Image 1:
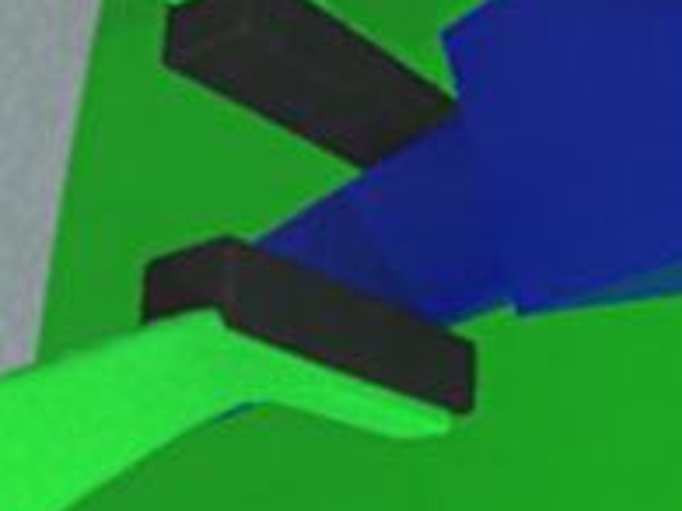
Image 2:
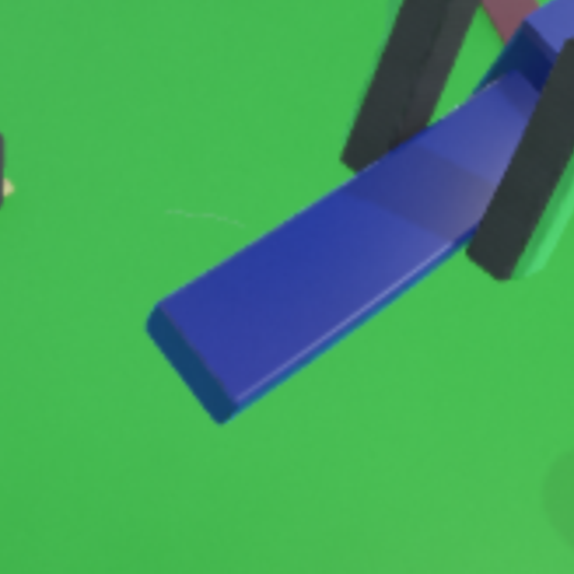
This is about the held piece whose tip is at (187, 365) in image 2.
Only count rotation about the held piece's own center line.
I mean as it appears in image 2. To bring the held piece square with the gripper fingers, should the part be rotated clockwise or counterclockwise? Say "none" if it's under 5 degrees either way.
counterclockwise
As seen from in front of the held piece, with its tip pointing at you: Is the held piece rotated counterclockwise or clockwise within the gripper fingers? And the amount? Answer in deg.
clockwise, 18 degrees
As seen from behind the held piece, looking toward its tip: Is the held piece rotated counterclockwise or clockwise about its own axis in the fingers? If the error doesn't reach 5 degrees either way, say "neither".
counterclockwise
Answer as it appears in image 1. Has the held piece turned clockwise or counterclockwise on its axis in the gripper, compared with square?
counterclockwise
